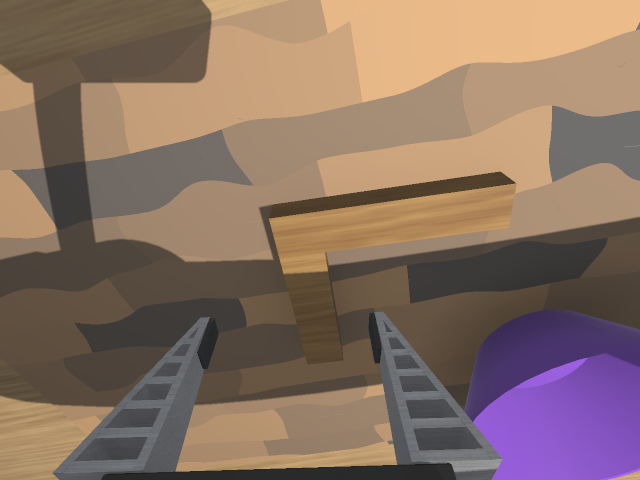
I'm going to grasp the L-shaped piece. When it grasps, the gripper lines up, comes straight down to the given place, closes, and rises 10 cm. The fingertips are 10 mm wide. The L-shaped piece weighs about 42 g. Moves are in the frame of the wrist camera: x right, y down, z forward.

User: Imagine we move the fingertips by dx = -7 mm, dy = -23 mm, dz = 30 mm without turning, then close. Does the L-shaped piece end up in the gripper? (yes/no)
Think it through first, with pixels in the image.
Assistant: Open fingertips: (221, 267) and (346, 263)
Their height above the table: 12 mm
Way in: clear.
The fingers overlap it by 3 mm from their tips.
Width at the pads: 23 mm
Once gripped, the pads press on it about 5° from head-on.
Weight: about 42 g
Center of mass: (353, 258), 26 mm horizontally from the middle of where it's gripped
The pads can hold that.
Answer: yes

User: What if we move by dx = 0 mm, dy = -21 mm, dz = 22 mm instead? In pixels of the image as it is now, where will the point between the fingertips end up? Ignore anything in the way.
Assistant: (296, 269)

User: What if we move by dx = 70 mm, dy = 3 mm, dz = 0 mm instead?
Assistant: (454, 329)

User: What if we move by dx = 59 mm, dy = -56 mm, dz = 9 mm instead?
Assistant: (421, 196)

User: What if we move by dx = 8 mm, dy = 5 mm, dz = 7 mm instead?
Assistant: (312, 330)

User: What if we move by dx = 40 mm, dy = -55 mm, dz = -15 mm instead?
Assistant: (392, 191)

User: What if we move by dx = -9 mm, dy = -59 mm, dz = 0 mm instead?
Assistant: (271, 186)

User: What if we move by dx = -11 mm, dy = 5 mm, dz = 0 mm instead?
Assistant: (268, 334)
